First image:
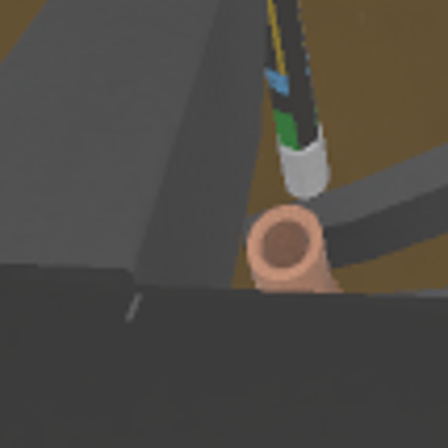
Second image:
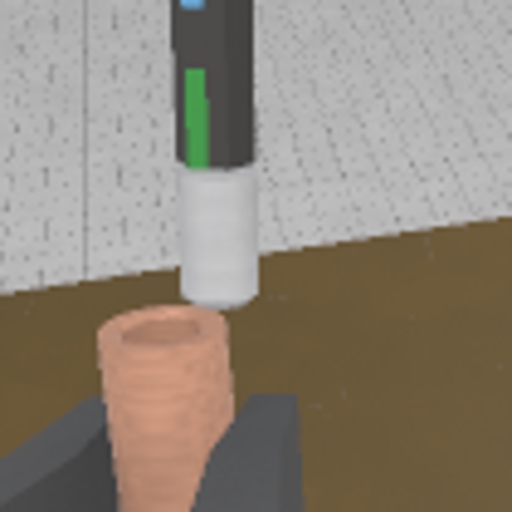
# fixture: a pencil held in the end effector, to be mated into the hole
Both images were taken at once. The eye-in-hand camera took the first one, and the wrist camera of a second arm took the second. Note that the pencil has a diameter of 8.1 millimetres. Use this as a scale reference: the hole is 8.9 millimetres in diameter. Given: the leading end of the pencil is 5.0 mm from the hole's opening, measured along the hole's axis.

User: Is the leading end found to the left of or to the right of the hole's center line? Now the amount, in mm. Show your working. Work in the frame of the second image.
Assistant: Leading end at x=220, y=299, hole at x=161, y=327
Gap along the axis ≈ 5.0 mm
Pushed straight in, it lands at x=225, y=343
Its miss has a component of 61.4 px to the right
Scale that way ≈ 9.46 px/mm
Offset = 61.4 / 9.46 = 6.5 mm
Answer: Right, 6.5 mm
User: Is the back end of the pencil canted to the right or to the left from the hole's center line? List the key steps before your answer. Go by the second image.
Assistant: Leading end at x=220, y=299
20 mm back along its center line: x=214, y=111
If it were straight, that would be at x=201, y=111
The difference has a component of 13.2 px to the right
At about 10.13 px/mm, that's 13.2 / 10.13 = 1.3 mm
Its back end leans asin(1.3 / 20) = 4° that way, so its leading end points to the left
Answer: Right
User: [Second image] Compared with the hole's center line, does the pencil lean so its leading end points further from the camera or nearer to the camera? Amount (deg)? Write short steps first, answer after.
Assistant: If it were straight, the pencil would be seen about 71° from end-on
It's seen about 69° from end-on
Its back end leans 71 - 69 = 2° nearer to the camera, so its leading end points further from the camera
Answer: Further, 2°
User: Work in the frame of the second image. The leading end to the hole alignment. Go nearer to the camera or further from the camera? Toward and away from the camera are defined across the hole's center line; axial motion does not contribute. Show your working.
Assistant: The second image: leading end at x=220, y=299, hole at x=161, y=327
The first image: leading end at x=307, y=181, hole at x=284, y=242
Let g be the gap along the axis, d the offset away from the second image's camera, and s the offset to the right in the second image
s ≈ 6.5 mm
In the second image it looks 2.2 mm out along the axis: 0.94 g + 0.35 d - 0.01 s = 2.2
In the first image it looks 6.5 mm across the axis (right is positive): -1.0 d - 0.07 s = 6.5
Solving: g = 5.0 mm, d = -7.0 mm
Answer: Further
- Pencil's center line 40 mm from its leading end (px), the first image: x=283, y=40
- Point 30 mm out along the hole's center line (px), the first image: x=264, y=153
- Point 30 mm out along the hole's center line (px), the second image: x=128, y=53
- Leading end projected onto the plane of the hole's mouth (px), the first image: x=310, y=195
